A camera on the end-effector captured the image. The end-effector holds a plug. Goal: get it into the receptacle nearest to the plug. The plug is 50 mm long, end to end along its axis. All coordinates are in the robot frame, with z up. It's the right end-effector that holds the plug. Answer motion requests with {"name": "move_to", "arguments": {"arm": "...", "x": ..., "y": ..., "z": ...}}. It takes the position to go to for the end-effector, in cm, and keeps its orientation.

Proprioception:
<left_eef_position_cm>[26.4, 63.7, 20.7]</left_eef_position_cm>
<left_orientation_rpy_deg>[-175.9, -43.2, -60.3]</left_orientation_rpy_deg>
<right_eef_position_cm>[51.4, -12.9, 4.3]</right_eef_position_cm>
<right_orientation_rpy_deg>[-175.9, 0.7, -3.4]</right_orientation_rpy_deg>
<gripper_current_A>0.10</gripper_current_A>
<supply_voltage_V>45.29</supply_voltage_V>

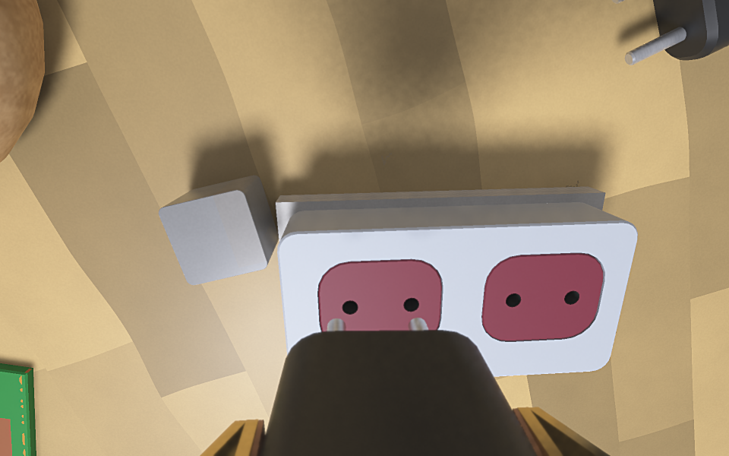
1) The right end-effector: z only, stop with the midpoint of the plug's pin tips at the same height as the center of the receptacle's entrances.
{"name": "move_to", "arguments": {"arm": "right", "x": 51.4, "y": -12.9, "z": 1.7}}
